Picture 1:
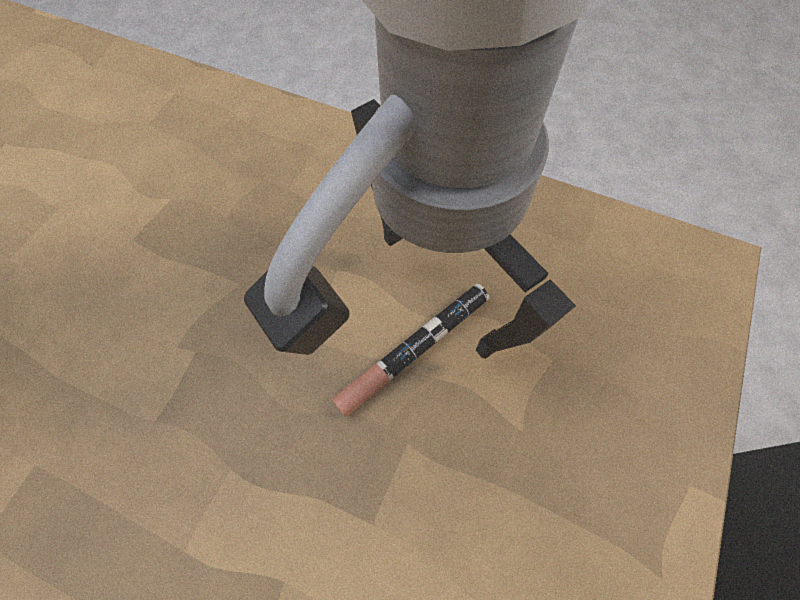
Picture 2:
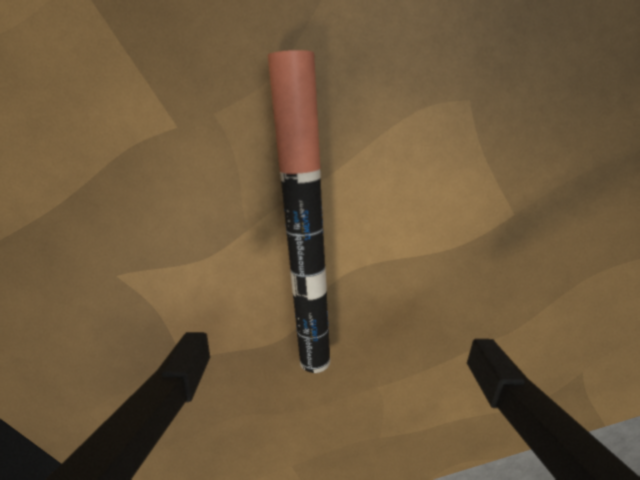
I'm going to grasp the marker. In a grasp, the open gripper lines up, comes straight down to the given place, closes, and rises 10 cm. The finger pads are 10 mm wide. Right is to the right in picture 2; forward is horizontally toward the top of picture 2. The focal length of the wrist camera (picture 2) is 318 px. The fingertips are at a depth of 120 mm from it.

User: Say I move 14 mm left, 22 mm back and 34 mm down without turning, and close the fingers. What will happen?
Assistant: It's held firmly, and lifts cleanly.

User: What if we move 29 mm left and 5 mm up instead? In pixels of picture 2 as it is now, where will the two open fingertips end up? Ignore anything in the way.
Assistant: [124, 354] and [394, 360]

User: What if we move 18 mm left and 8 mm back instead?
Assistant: [164, 360] and [418, 366]
